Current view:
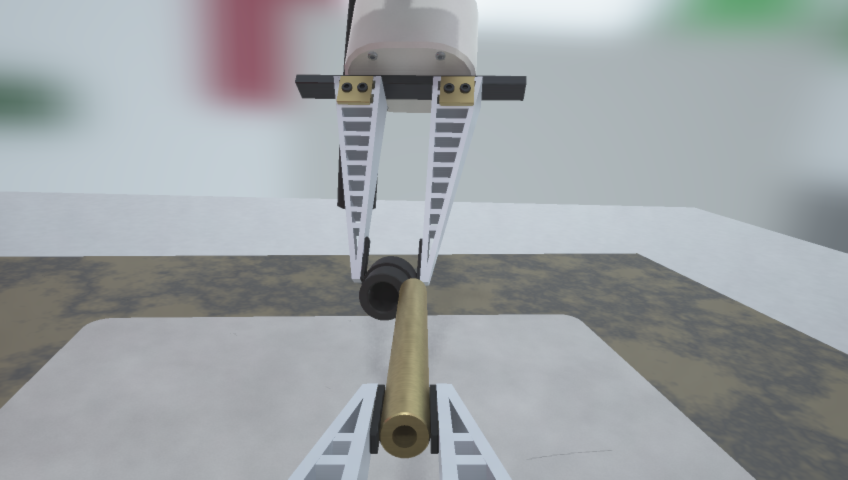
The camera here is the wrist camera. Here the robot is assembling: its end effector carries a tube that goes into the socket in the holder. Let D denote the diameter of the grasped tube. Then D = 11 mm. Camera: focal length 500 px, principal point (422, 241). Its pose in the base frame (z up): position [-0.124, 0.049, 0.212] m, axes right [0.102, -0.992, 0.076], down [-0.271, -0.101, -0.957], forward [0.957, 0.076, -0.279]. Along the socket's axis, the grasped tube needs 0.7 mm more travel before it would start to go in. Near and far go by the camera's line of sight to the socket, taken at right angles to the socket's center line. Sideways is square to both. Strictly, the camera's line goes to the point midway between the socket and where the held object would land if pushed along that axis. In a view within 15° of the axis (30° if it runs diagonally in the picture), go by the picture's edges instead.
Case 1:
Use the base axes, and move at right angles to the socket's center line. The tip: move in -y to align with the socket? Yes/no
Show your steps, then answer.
Move right ≈ -10.1 mm, along [-0.02, -0.94, -0.33]
Move away from the camera ≈ 8.1 mm, along [-0.06, 0.34, -0.94]
y: -10.1 × -0.94 + 8.1 × 0.34 = 12.2 mm
=> No

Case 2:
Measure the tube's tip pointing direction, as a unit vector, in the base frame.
[0.99, 0.10, -0.07]

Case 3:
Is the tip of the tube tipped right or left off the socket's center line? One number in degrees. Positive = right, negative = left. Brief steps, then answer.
Tip at (413, 291)
50 mm back along its center line: (410, 341)
If it were straight, that would be at (394, 340)
The difference has a component of 14.4 px right
At about 3.23 px/mm, that's 14.4 / 3.23 = 4.5 mm
Its rear end leans asin(4.5 / 50) = 5° that way, so its tip points left
=> -5

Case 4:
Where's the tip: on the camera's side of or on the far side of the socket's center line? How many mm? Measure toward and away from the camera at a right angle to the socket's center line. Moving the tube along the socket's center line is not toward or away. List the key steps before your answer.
Tip at (413, 291), socket at (383, 297)
Gap along the axis ≈ 0.7 mm
Pushed straight in, it lands at (413, 290)
Its miss has a component of 18.8 px towards the camera
Scale that way ≈ 2.31 px/mm
Offset = 18.8 / 2.31 = 8.1 mm
=> Camera's side, 8.1 mm

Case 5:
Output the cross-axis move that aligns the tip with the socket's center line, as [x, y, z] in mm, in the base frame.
[-0.3, 12.2, -4.3]

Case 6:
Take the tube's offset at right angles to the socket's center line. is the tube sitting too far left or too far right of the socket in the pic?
too far right

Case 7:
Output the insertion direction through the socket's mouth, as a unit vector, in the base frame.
[1.00, 0.00, -0.06]

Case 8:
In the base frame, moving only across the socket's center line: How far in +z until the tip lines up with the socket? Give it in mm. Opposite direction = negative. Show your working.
Move right ≈ -10.1 mm, along [-0.02, -0.94, -0.33]
Move away from the camera ≈ 8.1 mm, along [-0.06, 0.34, -0.94]
z: -10.1 × -0.33 + 8.1 × -0.94 = -4.3 mm
=> -4.3
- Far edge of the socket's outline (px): (377, 310)
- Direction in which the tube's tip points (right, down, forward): [0.00, -0.21, 0.98]
